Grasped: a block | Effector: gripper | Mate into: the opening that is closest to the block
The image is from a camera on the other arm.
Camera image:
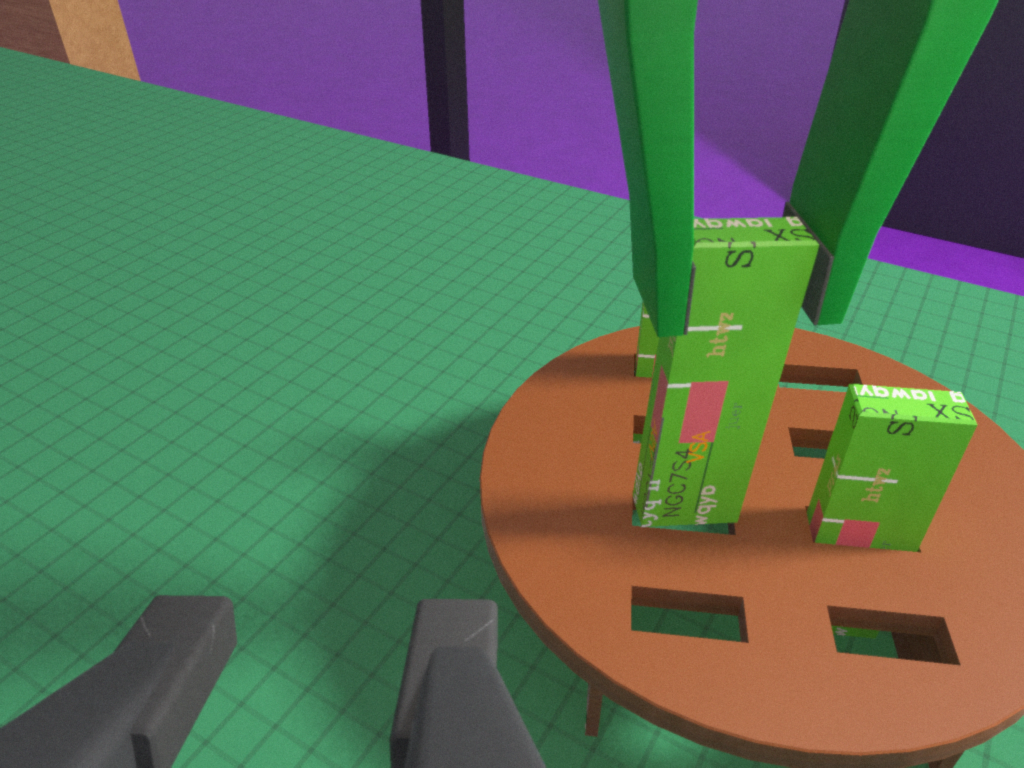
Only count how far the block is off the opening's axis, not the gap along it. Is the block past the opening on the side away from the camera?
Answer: No

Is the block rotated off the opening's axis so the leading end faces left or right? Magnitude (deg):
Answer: Left, 1.5°

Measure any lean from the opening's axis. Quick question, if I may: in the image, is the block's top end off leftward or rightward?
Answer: It is off 1.5° rightward.

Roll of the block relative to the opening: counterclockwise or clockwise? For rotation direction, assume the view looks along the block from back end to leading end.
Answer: Counterclockwise

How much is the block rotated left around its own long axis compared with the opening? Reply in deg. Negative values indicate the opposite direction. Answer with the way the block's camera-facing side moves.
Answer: -12.2

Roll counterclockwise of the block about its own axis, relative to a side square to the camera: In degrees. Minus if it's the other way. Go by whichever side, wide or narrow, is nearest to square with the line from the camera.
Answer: 23.8

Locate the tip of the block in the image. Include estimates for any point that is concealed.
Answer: [683, 510]

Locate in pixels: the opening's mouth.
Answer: [682, 512]

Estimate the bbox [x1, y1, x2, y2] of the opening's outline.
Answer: [632, 490, 735, 535]

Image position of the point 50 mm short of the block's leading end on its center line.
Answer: [721, 346]

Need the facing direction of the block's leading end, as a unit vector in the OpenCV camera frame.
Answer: [-0.02, 0.78, 0.62]

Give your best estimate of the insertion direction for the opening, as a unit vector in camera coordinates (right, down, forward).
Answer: [0.00, 0.78, 0.62]

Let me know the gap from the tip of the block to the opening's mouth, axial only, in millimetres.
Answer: 2 mm

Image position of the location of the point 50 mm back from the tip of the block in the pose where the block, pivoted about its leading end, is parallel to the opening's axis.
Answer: [714, 346]

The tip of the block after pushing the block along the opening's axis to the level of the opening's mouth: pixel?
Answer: [682, 515]

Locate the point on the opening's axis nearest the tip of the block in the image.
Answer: [683, 506]
